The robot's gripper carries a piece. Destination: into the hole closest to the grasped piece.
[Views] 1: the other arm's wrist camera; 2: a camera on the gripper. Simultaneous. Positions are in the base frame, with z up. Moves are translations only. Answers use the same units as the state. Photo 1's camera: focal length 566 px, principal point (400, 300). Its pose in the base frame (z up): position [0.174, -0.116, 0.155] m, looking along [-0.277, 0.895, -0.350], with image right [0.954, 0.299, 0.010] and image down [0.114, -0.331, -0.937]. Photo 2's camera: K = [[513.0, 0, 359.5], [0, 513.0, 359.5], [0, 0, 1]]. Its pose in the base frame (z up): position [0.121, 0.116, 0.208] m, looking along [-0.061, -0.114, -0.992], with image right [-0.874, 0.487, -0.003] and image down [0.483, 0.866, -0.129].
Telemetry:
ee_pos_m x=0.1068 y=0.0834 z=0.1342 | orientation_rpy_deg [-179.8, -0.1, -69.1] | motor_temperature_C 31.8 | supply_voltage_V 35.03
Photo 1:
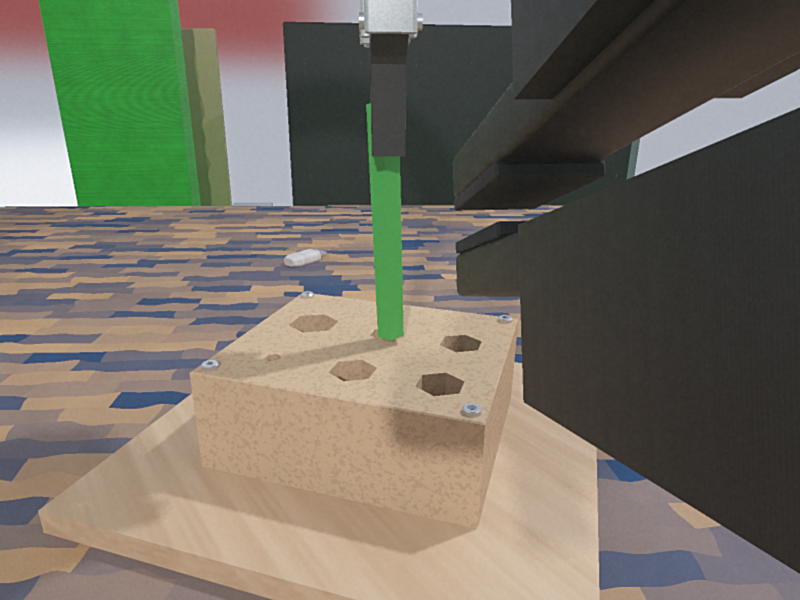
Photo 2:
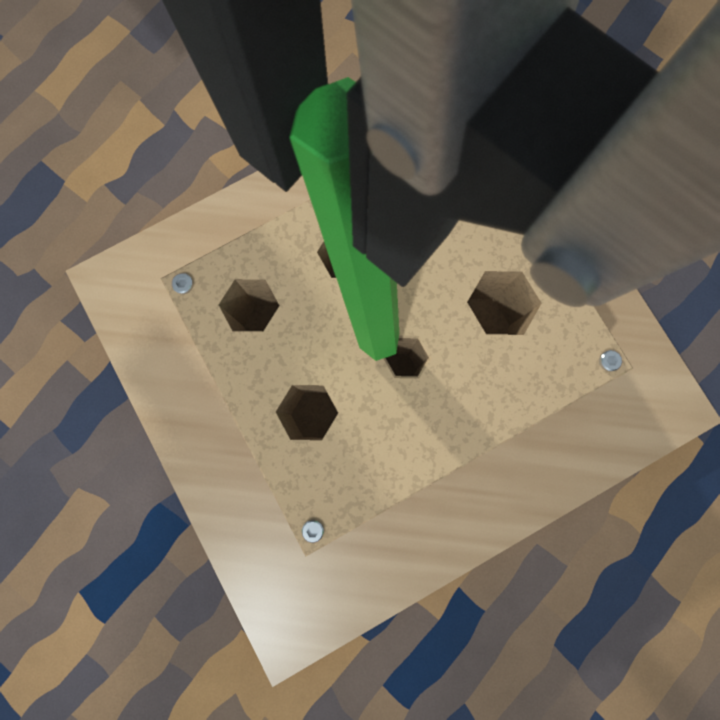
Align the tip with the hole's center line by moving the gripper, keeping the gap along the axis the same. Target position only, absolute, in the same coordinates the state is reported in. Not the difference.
x=0.1015 y=0.0912 z=0.1342
